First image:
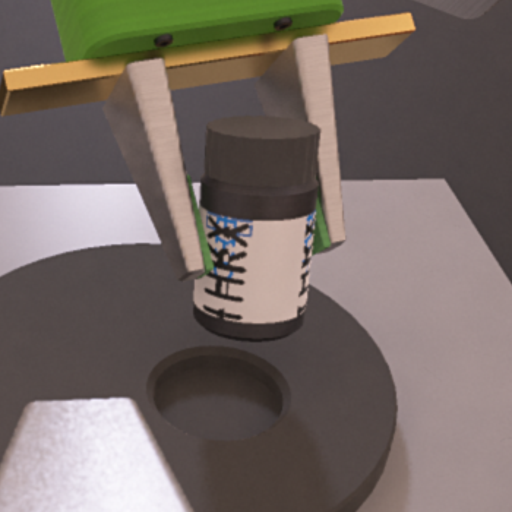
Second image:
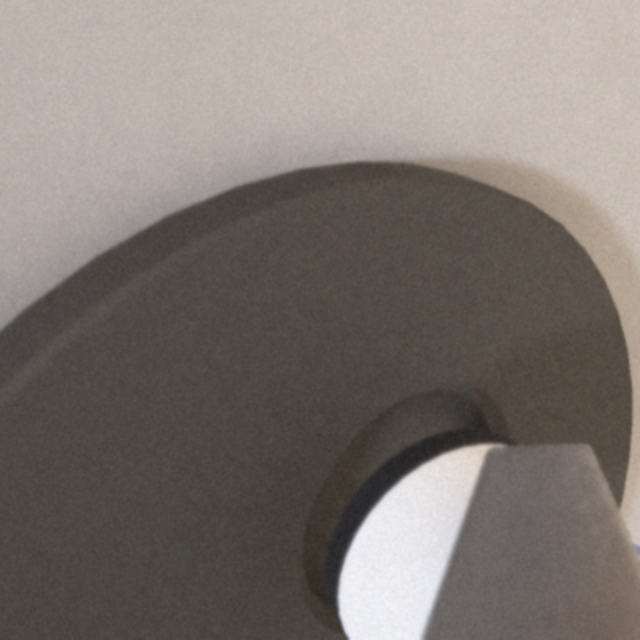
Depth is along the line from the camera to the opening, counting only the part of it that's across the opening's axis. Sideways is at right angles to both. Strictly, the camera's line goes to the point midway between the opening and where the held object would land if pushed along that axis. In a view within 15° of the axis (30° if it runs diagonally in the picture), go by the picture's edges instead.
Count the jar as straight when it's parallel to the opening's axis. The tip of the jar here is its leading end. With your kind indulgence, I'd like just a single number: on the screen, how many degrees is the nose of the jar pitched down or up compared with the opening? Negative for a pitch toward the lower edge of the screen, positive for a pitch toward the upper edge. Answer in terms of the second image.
+8°
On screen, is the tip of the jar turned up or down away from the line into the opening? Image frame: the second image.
up
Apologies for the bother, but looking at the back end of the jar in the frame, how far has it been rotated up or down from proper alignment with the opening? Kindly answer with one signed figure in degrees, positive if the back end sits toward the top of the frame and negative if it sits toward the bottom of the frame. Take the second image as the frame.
-8°
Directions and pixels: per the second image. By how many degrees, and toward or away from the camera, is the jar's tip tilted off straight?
11 degrees, away from the camera.
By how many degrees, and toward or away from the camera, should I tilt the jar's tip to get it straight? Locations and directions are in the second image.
11 degrees, toward the camera.
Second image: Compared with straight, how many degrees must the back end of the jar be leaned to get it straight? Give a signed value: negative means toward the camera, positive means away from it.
+11°
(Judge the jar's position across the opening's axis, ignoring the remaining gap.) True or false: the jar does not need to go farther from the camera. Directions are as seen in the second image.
False
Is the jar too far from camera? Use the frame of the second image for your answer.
No
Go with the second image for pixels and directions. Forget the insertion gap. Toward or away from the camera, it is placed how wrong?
Too much toward the camera
